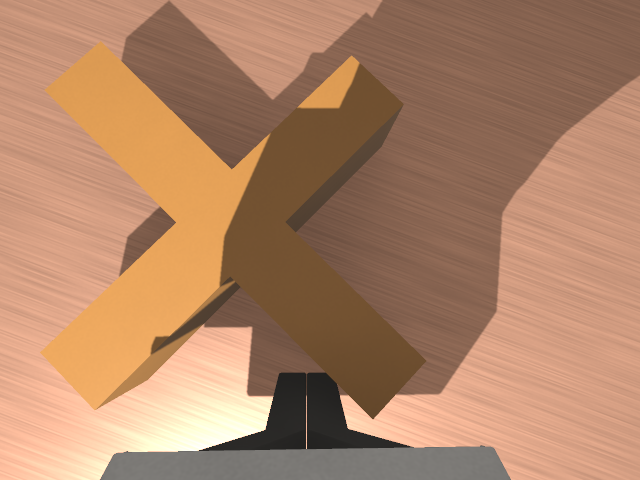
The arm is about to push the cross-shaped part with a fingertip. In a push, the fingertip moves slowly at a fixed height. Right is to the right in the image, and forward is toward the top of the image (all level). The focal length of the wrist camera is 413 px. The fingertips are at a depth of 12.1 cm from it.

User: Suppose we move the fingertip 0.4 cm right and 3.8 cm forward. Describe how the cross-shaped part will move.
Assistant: It slides, and turns counterclockwise by about 25° (seen from above).

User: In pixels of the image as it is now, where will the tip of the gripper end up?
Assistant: [321, 260]

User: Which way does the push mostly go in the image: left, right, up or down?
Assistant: up

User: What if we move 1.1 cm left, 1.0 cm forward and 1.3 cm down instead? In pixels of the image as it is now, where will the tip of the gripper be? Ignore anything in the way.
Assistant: [272, 345]

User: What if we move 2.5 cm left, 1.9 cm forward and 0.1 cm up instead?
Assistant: [223, 323]
